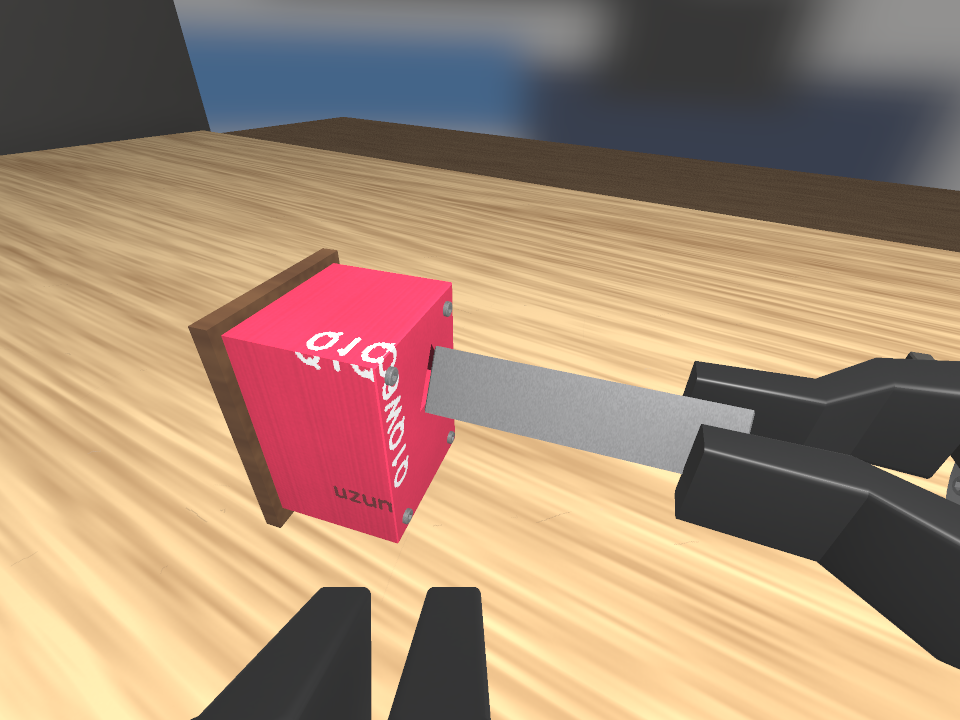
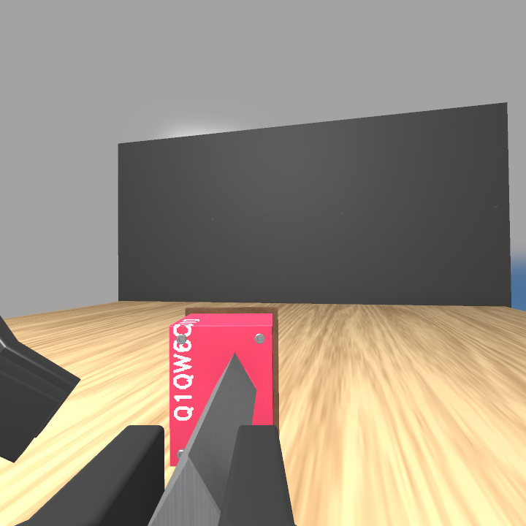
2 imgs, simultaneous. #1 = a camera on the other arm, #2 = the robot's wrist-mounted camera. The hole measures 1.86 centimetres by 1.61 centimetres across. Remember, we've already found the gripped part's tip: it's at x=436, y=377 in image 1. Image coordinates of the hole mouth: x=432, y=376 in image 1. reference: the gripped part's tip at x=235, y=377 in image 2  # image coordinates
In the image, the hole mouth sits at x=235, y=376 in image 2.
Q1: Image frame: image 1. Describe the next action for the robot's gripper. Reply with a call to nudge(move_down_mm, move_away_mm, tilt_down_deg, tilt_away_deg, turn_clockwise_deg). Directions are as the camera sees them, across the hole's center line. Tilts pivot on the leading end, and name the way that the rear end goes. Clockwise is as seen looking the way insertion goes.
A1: nudge(-0.1, -0.1, 0, 0, 0)
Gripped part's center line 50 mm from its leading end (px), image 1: x=619, y=417
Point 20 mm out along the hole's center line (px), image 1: x=502, y=391
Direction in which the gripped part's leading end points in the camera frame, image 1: [-0.95, -0.20, 0.23]
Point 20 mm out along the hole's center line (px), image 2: x=229, y=393
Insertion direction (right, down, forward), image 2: [0.02, 0.02, 1.00]
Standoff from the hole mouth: 0.1 cm
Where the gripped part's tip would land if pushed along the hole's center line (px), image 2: x=235, y=376
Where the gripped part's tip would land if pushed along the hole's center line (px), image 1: x=433, y=376
